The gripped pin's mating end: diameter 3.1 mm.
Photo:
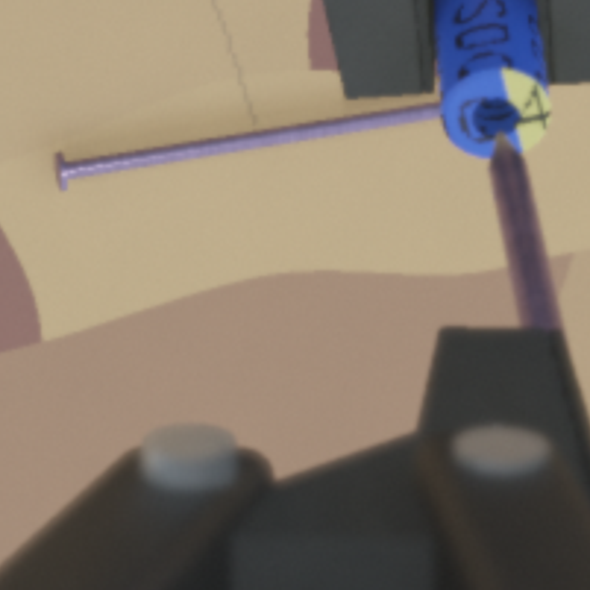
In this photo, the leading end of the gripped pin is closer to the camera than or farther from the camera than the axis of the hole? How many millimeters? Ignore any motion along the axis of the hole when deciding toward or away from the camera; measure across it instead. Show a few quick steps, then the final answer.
Leading end at (500, 133), hole at (496, 117)
Gap along the axis ≈ 3.5 mm
Pushed straight in, it lands at (497, 107)
Its miss has a component of 10.0 px closer to the camera
Scale that way ≈ 10.4 px/mm
Offset = 10.0 / 10.4 = 1.0 mm
Answer: 1.0 mm closer

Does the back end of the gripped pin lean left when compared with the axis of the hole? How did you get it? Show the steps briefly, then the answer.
Leading end at (500, 133)
10 mm back along its center line: (517, 211)
If it were straight, that would be at (508, 212)
The difference has a component of 8.8 px right
At about 13.68 px/mm, that's 8.8 / 13.68 = 0.6 mm
Its back end leans asin(0.6 / 10) = 3° that way, so its leading end points left
Answer: no
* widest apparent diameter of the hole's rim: 49 px
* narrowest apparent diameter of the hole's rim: 40 px
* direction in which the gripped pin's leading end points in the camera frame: [-0.05, -0.54, 0.84]
